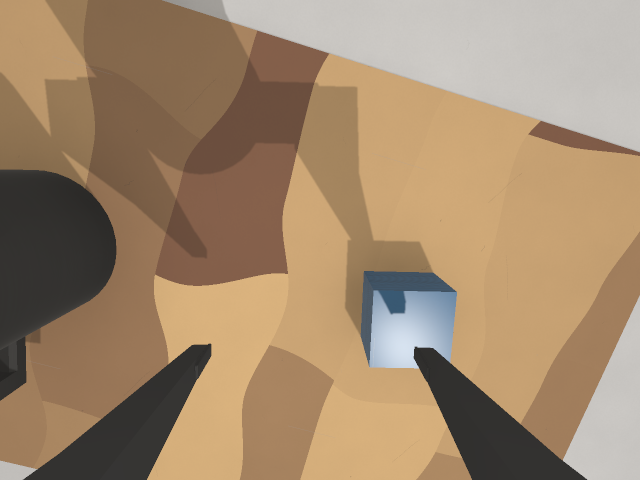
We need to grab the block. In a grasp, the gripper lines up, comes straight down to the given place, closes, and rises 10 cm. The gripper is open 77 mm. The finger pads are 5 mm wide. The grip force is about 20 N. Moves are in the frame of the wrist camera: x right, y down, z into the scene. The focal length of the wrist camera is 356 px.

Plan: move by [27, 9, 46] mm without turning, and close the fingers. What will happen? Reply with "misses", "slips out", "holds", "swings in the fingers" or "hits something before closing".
slips out

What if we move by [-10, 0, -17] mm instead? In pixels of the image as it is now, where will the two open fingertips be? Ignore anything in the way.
[164, 365] and [396, 368]

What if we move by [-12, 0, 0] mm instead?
[180, 349] and [382, 351]

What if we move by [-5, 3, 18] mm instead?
[212, 343] and [390, 346]

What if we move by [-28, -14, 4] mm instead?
[142, 309] and [339, 312]

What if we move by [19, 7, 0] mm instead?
[262, 367] and [464, 369]

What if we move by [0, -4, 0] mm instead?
[212, 339] and [414, 341]

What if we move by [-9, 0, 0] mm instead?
[187, 349] and [389, 352]
